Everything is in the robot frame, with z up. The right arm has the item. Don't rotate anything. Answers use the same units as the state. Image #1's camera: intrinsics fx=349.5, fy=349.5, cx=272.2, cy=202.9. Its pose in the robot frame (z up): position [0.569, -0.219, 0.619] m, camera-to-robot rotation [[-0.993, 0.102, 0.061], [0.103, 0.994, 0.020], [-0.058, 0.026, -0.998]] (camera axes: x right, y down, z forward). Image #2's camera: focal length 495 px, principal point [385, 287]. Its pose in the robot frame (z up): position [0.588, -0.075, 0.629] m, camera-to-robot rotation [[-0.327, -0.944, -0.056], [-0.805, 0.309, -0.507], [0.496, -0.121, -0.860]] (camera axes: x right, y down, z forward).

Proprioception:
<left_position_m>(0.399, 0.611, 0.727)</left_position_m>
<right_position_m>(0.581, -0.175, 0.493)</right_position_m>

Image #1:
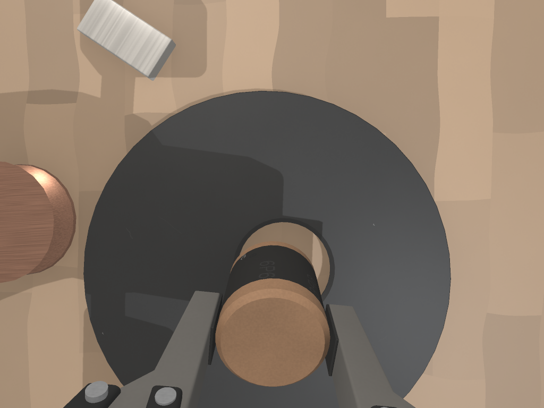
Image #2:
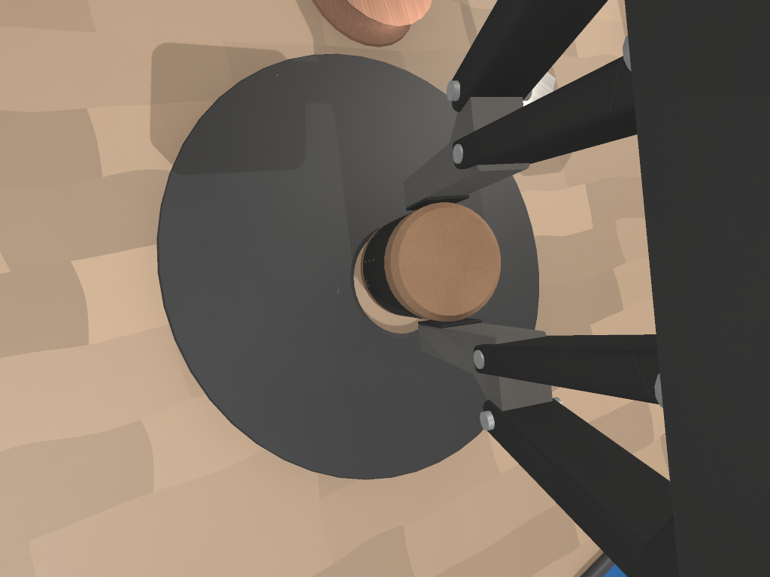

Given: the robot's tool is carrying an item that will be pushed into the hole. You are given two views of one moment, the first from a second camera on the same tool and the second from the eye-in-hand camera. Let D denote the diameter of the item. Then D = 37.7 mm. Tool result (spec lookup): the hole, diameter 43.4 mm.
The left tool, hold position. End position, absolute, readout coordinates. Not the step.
(0.399, 0.611, 0.727)
